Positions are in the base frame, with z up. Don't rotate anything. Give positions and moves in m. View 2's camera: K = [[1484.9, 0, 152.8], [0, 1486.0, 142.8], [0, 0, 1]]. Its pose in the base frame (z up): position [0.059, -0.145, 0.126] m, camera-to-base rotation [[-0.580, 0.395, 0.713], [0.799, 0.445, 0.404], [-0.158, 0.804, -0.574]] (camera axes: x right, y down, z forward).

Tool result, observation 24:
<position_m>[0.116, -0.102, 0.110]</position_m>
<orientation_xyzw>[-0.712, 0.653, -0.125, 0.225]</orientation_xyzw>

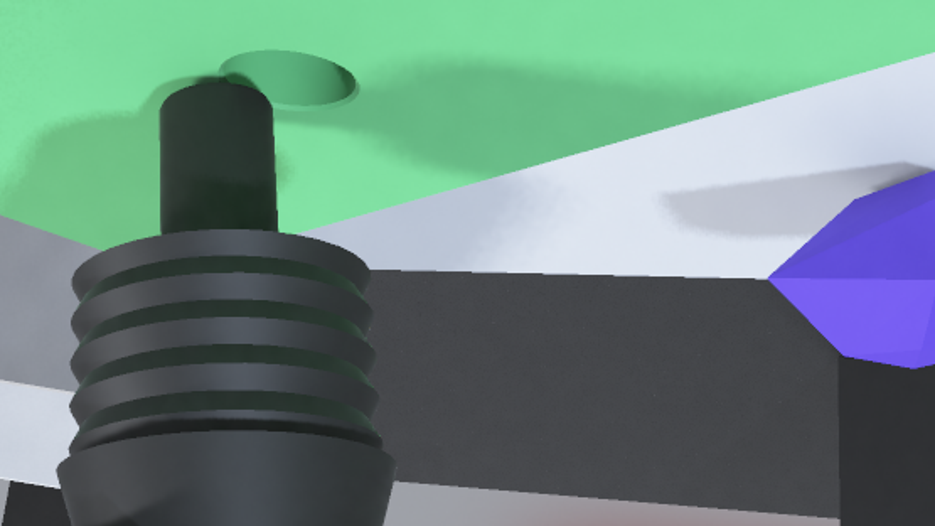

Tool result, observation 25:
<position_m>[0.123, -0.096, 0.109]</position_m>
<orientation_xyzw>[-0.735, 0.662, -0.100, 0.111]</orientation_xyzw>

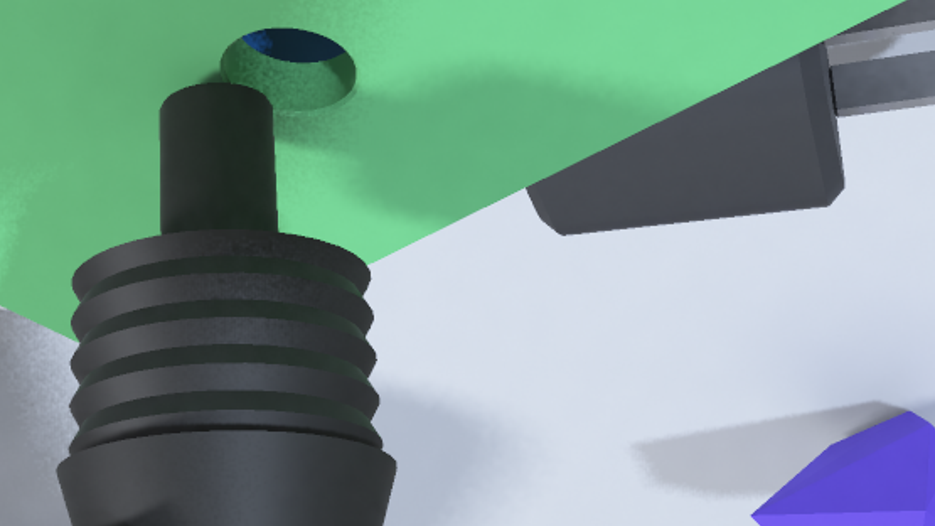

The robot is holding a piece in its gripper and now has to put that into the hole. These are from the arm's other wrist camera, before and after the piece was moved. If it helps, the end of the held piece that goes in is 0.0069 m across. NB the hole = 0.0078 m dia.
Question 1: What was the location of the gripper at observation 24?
[0.116, -0.102, 0.110]

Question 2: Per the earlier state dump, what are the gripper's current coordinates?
[0.123, -0.096, 0.109]
